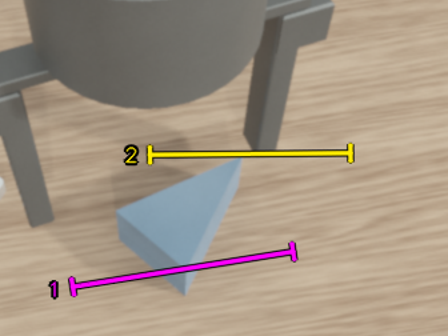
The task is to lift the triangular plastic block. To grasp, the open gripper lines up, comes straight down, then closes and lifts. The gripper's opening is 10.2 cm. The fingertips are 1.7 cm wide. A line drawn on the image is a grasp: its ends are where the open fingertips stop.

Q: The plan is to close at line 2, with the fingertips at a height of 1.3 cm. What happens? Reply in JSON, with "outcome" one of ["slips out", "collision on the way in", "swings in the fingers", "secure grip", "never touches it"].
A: {"outcome": "never touches it"}
